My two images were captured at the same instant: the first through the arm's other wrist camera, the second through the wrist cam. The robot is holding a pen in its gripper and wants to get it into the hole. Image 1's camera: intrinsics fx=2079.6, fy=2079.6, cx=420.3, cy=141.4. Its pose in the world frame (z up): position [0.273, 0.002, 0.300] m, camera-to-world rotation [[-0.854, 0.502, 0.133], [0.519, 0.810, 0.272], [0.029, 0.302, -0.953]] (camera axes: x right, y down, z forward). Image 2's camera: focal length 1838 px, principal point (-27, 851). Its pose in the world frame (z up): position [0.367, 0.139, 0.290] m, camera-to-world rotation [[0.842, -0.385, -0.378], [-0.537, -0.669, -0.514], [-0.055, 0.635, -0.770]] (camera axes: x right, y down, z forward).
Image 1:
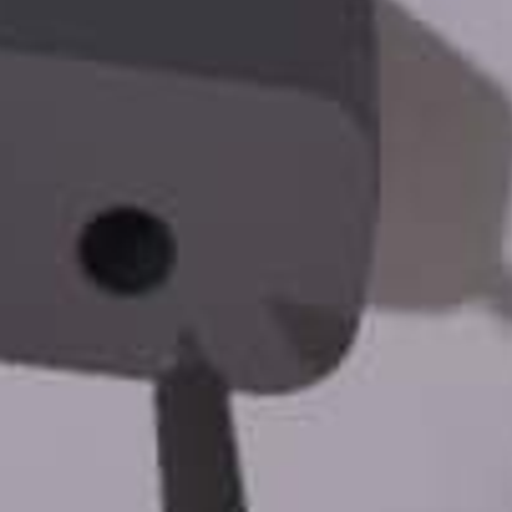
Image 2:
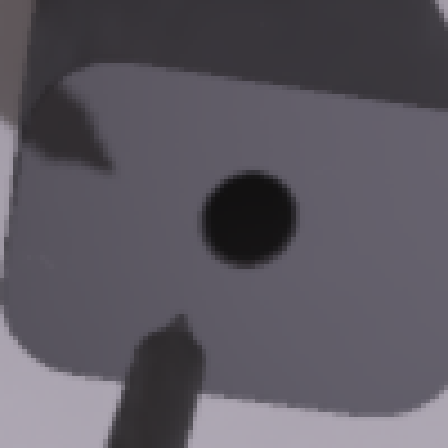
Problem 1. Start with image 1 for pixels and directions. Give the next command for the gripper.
Swing the pen's back end 8° to the left, pivoting on its leading end. Move the pen 8.1 mm to the left and 3.2 mm away from the viewer. Then push it straight in.

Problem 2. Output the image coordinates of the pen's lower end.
(183, 330)

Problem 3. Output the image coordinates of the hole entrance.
(126, 253)

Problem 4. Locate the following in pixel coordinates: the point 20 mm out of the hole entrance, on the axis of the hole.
(106, 319)

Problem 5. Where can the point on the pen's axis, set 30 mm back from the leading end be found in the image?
(200, 477)

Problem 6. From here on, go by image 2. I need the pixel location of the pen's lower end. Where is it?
(182, 316)

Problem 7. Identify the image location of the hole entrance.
(248, 220)

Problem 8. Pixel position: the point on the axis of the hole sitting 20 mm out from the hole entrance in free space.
(259, 287)

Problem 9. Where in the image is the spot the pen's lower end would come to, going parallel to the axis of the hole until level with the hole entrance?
(175, 228)

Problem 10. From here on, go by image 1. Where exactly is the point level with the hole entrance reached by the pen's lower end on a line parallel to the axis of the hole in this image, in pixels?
(201, 245)

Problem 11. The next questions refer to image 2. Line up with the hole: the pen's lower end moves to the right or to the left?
Right
